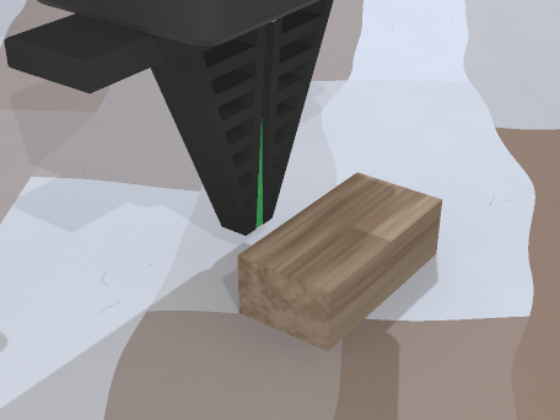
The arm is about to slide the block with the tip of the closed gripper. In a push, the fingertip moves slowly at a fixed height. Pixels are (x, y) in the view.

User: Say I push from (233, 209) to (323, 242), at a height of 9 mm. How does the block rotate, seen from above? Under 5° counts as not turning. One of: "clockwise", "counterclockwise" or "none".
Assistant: none
